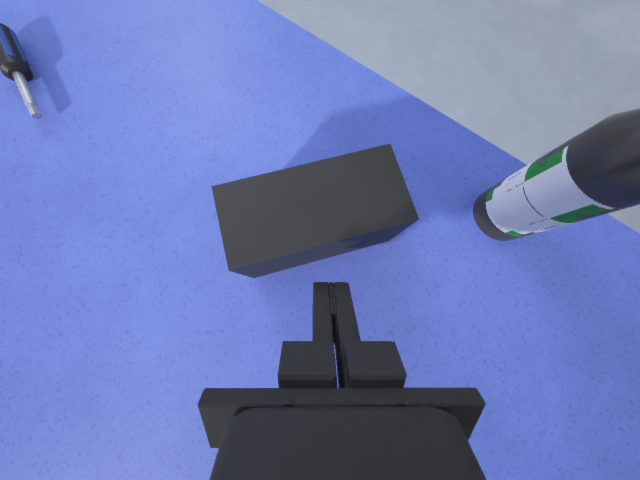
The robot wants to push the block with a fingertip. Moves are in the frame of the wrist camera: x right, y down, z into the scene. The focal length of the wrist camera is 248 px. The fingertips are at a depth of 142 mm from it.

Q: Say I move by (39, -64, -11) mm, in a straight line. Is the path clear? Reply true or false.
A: false

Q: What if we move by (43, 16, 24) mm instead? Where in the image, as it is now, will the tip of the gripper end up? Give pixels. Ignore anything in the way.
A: (393, 313)

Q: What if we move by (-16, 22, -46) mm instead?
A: (292, 380)

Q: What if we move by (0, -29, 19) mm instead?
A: (329, 245)

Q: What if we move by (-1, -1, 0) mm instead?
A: (328, 295)
